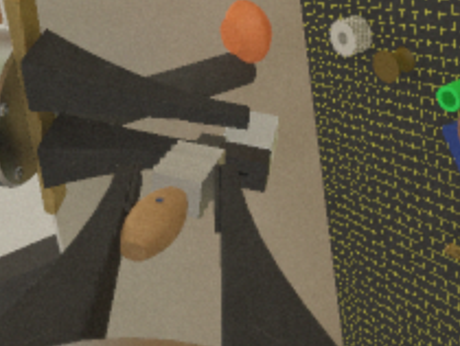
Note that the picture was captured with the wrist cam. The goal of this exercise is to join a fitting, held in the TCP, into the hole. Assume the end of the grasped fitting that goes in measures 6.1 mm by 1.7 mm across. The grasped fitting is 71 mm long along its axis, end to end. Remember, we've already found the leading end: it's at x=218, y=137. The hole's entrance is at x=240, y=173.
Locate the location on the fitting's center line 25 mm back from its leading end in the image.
x=195, y=167
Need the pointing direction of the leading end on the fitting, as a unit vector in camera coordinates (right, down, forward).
[0.28, -0.24, 0.93]
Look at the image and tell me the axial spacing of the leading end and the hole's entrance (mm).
7.6 mm
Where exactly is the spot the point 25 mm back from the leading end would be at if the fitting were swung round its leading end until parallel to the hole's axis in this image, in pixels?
x=199, y=188
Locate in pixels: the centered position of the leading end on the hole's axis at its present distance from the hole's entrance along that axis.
x=236, y=188
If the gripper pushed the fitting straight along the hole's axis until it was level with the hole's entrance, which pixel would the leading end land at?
x=224, y=123
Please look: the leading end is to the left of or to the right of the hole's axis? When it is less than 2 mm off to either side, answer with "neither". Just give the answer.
left
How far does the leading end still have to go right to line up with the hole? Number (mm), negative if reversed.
11.8
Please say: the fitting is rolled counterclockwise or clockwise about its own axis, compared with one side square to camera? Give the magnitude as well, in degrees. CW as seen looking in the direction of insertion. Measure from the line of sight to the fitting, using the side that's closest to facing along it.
Can't tell exactly from this view: somewhere between 7° clockwise and 38° counterclockwise. A closer look or another angle would help.
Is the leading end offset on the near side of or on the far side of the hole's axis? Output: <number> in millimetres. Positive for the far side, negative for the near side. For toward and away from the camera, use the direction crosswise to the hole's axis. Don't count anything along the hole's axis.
-21.1
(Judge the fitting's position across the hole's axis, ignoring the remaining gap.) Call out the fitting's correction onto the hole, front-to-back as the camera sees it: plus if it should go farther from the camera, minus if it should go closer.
+21.1 mm
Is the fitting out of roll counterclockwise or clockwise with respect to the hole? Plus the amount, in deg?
Can't tell exactly from this view: somewhere between 30° clockwise and 15° counterclockwise. A closer look or another angle would help.
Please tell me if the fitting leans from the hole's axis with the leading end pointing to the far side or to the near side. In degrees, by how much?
far side, 16°
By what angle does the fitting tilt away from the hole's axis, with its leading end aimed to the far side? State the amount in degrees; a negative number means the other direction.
16
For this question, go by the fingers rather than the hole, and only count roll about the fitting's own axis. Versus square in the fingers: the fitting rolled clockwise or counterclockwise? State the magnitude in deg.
Hard to tell from this view: somewhere between 16° clockwise and 29° counterclockwise. I'd look again from closer, or from another side.
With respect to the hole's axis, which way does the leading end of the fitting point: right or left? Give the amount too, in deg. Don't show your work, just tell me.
right, 7°
